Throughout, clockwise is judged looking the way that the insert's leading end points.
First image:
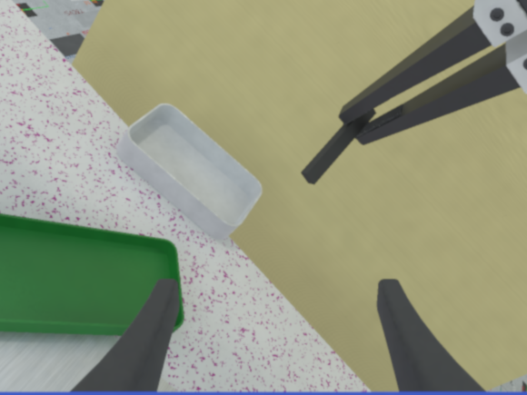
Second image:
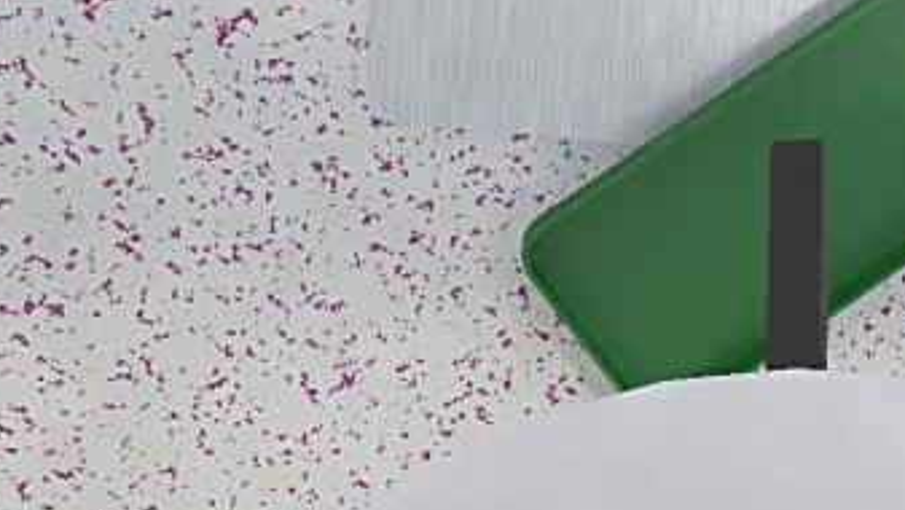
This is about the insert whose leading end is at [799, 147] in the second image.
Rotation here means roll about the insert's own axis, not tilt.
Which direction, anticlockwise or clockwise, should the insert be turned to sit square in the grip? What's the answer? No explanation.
clockwise
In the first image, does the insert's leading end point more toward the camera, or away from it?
toward
